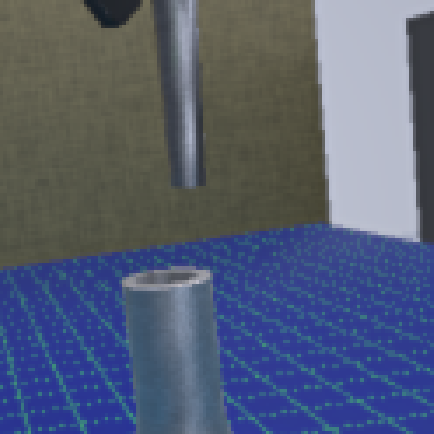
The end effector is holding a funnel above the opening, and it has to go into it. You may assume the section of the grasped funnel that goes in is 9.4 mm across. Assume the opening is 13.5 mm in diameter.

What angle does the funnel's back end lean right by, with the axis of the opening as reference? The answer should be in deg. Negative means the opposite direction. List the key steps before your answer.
Bottom at (188, 186)
30 mm back along its center line: (177, 43)
If it were straight, that would be at (174, 43)
The difference has a component of 3.4 px right
At about 4.92 px/mm, that's 3.4 / 4.92 = 0.7 mm
Its back end leans asin(0.7 / 30) = 1° that way, so its bottom points left
Answer: +1
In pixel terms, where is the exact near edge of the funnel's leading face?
(188, 187)
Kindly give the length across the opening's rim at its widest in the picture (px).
62
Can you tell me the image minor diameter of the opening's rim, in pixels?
12
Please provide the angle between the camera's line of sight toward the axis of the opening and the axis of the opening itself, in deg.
79
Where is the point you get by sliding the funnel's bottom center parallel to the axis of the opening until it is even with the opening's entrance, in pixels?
(197, 274)
